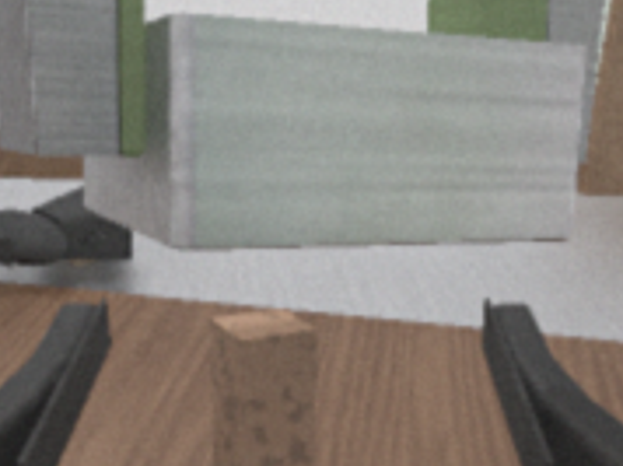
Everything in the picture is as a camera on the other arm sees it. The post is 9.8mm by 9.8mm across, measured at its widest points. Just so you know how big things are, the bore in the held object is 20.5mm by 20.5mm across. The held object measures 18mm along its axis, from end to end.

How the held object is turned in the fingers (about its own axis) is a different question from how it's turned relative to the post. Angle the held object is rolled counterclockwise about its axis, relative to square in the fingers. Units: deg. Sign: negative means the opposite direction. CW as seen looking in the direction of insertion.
-3
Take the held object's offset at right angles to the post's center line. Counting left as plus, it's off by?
-5 mm
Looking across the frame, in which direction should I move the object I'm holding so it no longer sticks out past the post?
To the left.
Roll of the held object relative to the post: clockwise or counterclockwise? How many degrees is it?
Clockwise, 3°
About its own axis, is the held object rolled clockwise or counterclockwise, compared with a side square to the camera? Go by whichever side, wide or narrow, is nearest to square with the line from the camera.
Counterclockwise
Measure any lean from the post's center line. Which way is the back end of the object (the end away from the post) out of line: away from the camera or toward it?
Away from the camera
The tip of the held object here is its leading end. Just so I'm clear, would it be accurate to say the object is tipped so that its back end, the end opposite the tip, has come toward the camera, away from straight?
No
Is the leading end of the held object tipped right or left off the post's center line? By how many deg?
Left, 1°
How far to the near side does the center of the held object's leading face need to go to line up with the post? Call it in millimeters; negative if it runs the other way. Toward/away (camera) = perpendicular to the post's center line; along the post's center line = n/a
-12
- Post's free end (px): [262, 323]
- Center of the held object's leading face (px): [306, 222]
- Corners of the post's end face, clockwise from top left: [210, 318], [282, 308], [316, 329], [240, 340]
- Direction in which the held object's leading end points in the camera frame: [-0.03, 0.98, 0.18]
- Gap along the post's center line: 15 mm
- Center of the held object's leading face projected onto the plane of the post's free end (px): [305, 354]
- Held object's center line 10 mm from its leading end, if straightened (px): [306, 126]
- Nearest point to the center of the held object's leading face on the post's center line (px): [261, 203]
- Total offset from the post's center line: 13 mm
